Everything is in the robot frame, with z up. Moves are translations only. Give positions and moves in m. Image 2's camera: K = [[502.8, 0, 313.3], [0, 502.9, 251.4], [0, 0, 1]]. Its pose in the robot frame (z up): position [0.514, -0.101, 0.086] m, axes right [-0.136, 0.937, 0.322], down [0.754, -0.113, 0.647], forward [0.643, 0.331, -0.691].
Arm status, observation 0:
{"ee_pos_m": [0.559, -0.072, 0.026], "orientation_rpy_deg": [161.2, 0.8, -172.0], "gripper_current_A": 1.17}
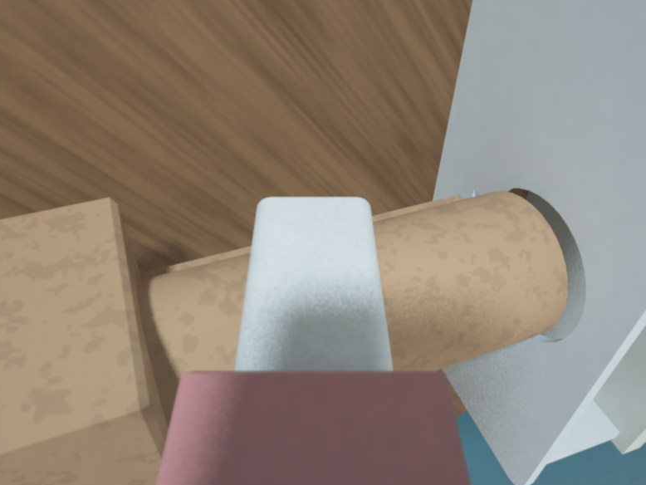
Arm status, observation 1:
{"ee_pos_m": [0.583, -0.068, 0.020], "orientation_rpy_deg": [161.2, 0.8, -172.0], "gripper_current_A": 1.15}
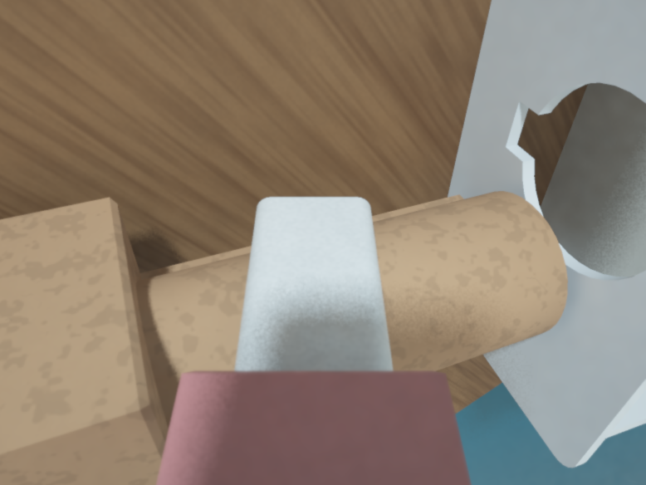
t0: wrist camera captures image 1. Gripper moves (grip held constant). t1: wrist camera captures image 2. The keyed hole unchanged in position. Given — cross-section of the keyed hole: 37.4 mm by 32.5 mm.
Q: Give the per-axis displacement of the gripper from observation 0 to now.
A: [0.024, 0.004, -0.006]
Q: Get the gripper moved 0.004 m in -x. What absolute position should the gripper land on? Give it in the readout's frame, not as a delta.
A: [0.579, -0.068, 0.020]
